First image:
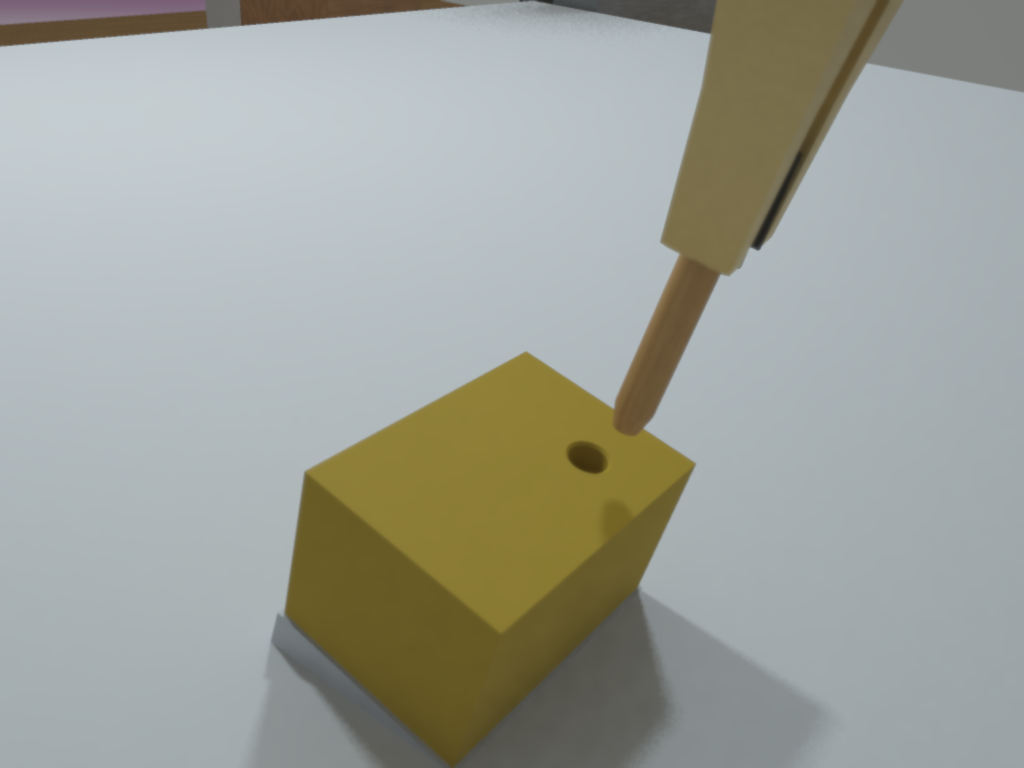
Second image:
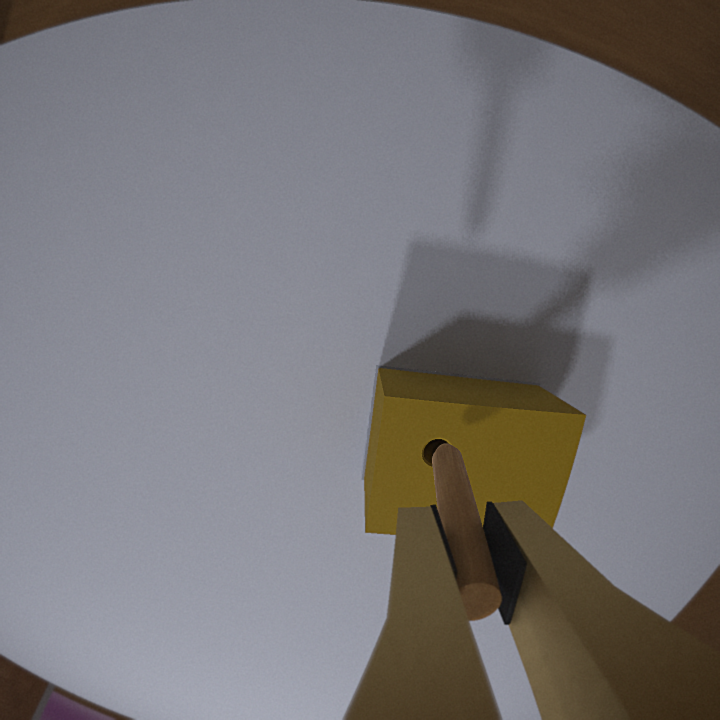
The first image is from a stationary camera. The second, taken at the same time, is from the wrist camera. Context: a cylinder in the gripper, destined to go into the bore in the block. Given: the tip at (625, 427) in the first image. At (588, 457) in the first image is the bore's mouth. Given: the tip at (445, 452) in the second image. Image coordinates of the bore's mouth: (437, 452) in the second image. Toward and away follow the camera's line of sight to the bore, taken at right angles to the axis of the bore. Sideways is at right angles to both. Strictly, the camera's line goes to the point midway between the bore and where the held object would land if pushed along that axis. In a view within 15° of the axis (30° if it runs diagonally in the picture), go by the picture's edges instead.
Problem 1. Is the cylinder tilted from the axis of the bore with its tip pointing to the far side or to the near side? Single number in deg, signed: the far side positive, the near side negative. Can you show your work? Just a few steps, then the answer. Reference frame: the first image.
Tip at (625, 427)
30 mm back along its center line: (676, 316)
If it were straight, that would be at (668, 320)
The difference has a component of 7.4 px to the far side
At about 2.27 px/mm, that's 7.4 / 2.27 = 3.3 mm
Its tail end leans asin(3.3 / 30) = 6° that way, so its tip points to the near side
Answer: -6

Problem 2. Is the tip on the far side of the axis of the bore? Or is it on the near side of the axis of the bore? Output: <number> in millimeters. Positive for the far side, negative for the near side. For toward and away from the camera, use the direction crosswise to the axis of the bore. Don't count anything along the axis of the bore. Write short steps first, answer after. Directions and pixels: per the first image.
The first image: tip at (625, 427), bore at (588, 457)
The second image: tip at (445, 452), bore at (437, 452)
Let g be the gap along the axis, d the offset away from the first image's camera, and s the offset to the right in the first image
s ≈ 5.4 mm
In the first image it looks 9.4 mm out along the axis: 0.79 g + 0.62 d - 0.01 s = 9.4
In the second image it looks 2.3 mm across the axis (right is positive): -0.98 d + 0.19 s = 2.3
Solving: g = 13.0 mm, d = -1.3 mm
Answer: -1.3
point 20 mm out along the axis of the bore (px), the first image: (613, 392)
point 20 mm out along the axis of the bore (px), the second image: (448, 477)
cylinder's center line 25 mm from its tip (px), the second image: (453, 488)
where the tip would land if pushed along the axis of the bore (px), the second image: (438, 437)
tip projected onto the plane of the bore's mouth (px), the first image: (609, 468)

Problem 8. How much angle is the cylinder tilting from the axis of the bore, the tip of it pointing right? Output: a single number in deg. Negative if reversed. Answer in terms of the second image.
6

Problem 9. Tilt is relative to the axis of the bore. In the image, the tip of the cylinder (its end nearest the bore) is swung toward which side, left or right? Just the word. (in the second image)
right
